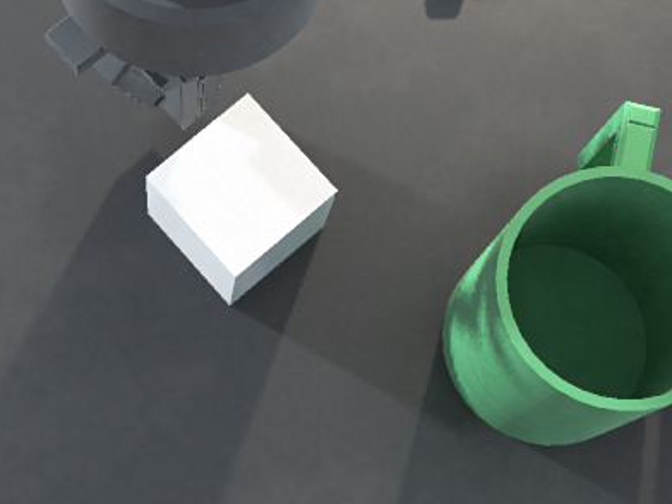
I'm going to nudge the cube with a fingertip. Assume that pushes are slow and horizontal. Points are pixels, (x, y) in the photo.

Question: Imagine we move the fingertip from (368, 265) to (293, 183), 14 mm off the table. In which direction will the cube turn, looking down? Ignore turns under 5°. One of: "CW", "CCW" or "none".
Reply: CCW
